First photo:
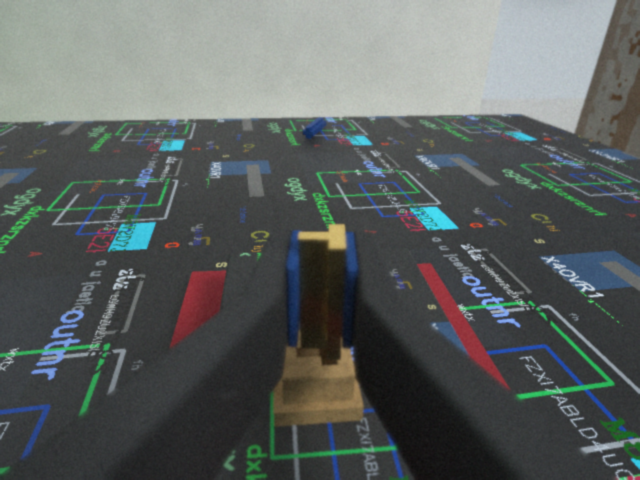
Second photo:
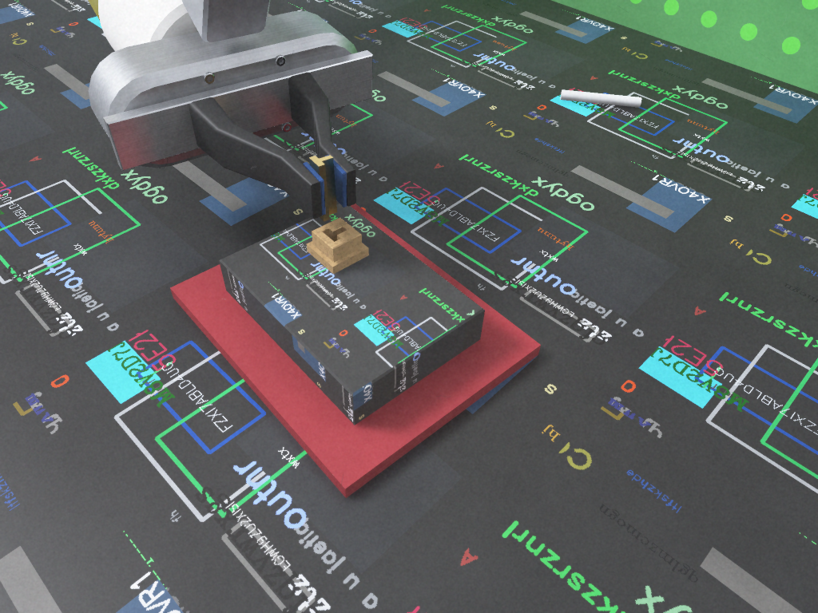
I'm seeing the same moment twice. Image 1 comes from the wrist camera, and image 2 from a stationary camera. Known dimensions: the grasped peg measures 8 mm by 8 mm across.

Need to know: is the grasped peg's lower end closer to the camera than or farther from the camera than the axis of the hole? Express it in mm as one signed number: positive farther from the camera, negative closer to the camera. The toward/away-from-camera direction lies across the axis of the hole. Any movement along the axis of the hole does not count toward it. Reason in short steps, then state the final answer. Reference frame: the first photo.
The first photo: lower end at (320, 344), hole at (315, 351)
The second photo: lower end at (327, 213), hole at (336, 232)
Let g be the gap along the axis, d the offset away from the first photo's camera, and s the offset to the right in the first photo
s ≈ 1.0 mm
In the first photo it looks 1.3 mm out along the axis: 0.72 g + 0.69 d = 1.3
In the second photo it looks 7.8 mm out along the axis: 0.78 g - 0.56 d - 0.29 s = 7.8
Solving: g = 6.7 mm, d = -5.1 mm
Answer: -5.1
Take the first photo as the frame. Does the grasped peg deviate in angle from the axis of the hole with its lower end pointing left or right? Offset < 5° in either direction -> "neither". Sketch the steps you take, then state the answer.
Lower end at (320, 344)
20 mm back along its center line: (321, 264)
If it were straight, that would be at (323, 261)
The difference has a component of 1.8 px left
At about 5.54 px/mm, that's 1.8 / 5.54 = 0.3 mm
Its top leans asin(0.3 / 20) = 1° that way, so its lower end points right
Answer: neither
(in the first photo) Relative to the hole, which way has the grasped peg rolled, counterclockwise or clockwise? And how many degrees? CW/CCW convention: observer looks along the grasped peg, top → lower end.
7° clockwise
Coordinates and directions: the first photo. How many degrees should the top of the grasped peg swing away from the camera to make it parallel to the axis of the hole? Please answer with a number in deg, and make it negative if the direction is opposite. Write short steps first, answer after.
Lower end at (320, 344)
20 mm back along its center line: (321, 264)
If it were straight, that would be at (323, 261)
The difference has a component of 2.9 px closer to the camera
At about 2.93 px/mm, that's 2.9 / 2.93 = 1.0 mm
Its top leans asin(1.0 / 20) = 3° that way, so its lower end points farther from the camera
Answer: 3
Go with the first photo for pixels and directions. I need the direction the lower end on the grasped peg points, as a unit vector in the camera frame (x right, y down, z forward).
[-0.01, 0.85, 0.52]
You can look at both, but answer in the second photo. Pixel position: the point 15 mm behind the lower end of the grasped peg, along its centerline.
(324, 183)
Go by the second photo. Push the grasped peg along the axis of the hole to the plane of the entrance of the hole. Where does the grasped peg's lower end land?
(328, 226)
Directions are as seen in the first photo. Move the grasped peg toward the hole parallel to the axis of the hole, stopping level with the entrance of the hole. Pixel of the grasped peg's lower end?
(319, 368)
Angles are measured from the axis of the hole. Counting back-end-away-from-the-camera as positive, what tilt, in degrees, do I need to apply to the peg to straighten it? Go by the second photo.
-3 degrees
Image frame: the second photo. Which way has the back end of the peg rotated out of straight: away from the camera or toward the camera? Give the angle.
Away from the camera, 3°
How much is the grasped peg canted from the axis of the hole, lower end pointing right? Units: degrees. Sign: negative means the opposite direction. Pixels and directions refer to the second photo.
0
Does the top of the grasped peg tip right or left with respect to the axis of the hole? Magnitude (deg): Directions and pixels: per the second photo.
0°
